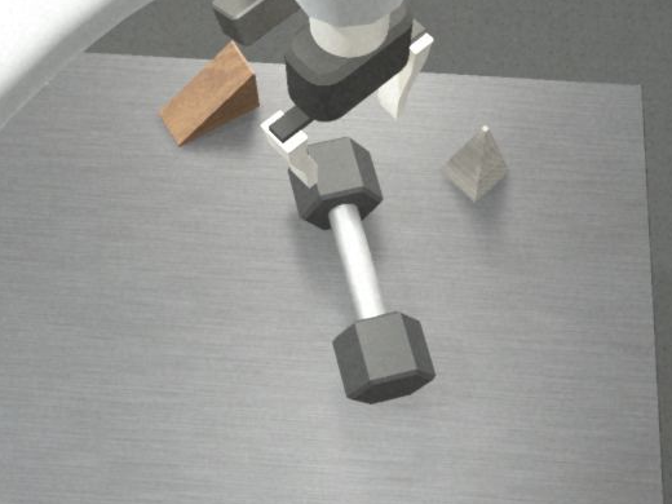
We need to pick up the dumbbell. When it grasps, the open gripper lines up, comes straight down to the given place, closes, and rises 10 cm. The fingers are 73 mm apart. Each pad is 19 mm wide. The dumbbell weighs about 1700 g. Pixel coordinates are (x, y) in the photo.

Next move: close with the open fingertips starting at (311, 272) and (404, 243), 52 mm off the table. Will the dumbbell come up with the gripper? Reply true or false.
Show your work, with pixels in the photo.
Way in: clear.
Between the pads: nothing. They close 10 mm short of it.
Answer: false
